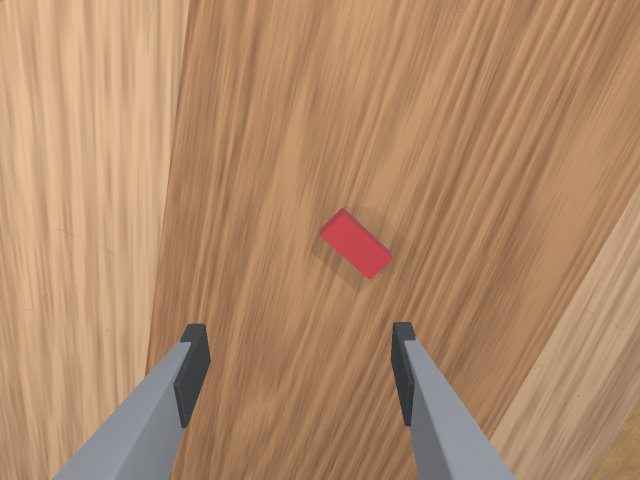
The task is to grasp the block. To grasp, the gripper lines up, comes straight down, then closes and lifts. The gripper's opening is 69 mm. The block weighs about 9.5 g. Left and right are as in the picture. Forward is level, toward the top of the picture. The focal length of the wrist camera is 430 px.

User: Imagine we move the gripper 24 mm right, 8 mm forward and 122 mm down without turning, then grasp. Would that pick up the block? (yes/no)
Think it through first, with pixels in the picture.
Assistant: Open fingertips: (292, 211) and (402, 210)
Their height above the table: 3 mm
Way in: clear.
The fingers overlap it by 8 mm from their tips.
They meet a corner or a slope.
That's too steep for friction to hold.
Answer: no

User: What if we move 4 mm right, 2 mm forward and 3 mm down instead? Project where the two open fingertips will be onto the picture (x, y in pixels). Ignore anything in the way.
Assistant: (221, 335) and (402, 334)

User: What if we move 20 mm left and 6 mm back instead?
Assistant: (158, 356) and (338, 354)

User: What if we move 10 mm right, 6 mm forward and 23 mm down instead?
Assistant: (245, 297) and (409, 295)
